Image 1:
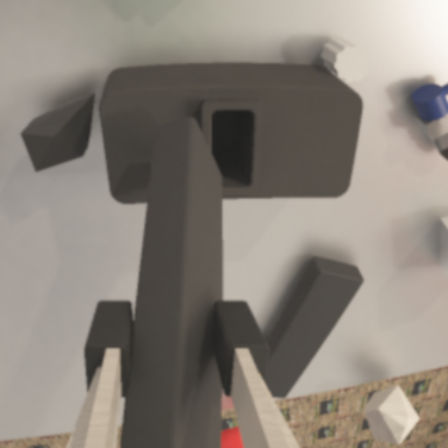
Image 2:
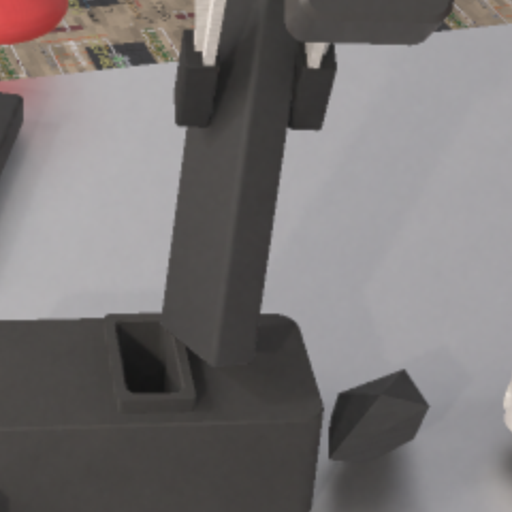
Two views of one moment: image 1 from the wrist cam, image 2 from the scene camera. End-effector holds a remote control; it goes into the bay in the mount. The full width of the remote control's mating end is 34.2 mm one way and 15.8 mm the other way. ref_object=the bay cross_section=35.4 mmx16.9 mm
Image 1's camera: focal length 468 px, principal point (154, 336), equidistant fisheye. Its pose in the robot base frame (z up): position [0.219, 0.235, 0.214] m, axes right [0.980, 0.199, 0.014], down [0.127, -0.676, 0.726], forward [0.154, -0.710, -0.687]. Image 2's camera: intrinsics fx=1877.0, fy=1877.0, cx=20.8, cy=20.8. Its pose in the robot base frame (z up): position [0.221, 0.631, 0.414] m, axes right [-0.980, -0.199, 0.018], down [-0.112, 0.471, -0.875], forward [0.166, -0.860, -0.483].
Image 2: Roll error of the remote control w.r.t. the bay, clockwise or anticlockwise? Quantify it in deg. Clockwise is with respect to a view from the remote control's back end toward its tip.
Anticlockwise, 20°
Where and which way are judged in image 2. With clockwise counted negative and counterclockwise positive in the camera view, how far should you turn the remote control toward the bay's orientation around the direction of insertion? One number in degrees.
-20°
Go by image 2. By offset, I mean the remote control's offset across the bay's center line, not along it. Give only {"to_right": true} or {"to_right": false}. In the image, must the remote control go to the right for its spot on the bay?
{"to_right": false}
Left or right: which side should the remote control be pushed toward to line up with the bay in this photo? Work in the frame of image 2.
left
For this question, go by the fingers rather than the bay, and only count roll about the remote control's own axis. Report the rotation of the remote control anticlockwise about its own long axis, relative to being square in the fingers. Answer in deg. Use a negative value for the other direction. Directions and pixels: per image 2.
+24
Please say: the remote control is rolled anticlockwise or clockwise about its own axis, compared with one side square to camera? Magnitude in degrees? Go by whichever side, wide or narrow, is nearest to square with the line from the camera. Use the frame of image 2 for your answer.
Anticlockwise, 33°
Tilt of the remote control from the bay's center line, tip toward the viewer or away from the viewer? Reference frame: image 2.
Toward
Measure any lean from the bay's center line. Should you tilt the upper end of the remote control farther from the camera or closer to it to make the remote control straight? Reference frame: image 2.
closer
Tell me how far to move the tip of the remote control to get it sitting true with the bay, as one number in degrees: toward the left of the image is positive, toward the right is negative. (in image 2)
-3°
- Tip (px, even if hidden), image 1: (190, 152)
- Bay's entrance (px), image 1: (232, 150)
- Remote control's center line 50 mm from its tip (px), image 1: (186, 251)
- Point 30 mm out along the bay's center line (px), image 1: (244, 185)
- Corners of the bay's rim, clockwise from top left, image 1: (211, 111), (254, 110), (250, 187), (211, 189)
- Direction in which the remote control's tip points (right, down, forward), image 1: [0.08, -0.88, 0.46]
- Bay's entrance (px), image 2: (148, 354)
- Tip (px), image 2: (205, 343)
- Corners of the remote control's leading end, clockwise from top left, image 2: (160, 324), (199, 321), (253, 363), (212, 367)
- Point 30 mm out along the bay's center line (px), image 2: (153, 277)
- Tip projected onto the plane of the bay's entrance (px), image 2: (204, 358)
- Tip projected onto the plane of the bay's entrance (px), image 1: (189, 147)
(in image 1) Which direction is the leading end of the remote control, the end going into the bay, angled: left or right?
right
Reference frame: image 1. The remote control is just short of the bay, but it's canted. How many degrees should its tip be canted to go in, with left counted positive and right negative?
+10°
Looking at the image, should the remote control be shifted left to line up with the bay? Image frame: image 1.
No
